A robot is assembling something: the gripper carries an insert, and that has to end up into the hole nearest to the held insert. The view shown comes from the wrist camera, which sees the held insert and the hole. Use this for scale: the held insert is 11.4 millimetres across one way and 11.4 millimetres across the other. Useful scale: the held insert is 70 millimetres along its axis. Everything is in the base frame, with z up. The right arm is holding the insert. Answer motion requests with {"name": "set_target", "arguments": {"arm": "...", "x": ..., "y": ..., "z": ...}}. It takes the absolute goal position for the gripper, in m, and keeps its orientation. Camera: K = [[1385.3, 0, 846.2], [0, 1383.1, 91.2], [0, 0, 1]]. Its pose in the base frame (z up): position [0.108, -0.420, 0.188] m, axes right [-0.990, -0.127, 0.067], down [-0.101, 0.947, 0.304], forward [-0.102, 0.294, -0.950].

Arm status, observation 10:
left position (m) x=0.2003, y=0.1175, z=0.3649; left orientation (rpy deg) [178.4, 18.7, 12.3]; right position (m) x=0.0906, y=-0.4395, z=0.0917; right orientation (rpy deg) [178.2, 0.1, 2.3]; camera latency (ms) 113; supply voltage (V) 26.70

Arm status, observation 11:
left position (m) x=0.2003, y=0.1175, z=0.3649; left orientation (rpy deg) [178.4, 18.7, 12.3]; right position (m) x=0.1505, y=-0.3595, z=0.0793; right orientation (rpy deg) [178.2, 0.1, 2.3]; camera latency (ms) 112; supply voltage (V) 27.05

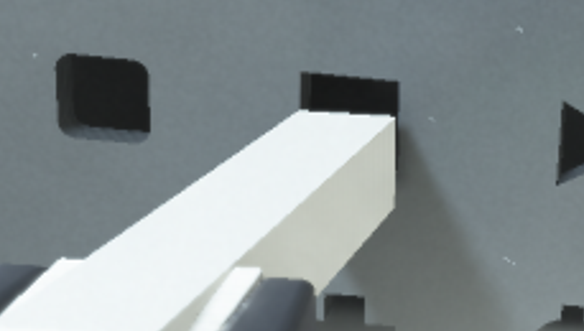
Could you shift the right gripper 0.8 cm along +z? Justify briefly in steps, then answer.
Now at x=0.1505, y=-0.3595, z=0.0793
Move by x=0.0000, y=0.0000, z=0.0080
x: 0.1505 + 0.0000 = 0.1505
y: -0.3595 + 0.0000 = -0.3595
z: 0.0793 + 0.0080 = 0.0873
So: {"name": "set_target", "arguments": {"arm": "right", "x": 0.1505, "y": -0.3595, "z": 0.0873}}
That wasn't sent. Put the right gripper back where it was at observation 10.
{"name": "set_target", "arguments": {"arm": "right", "x": 0.0906, "y": -0.4395, "z": 0.0917}}
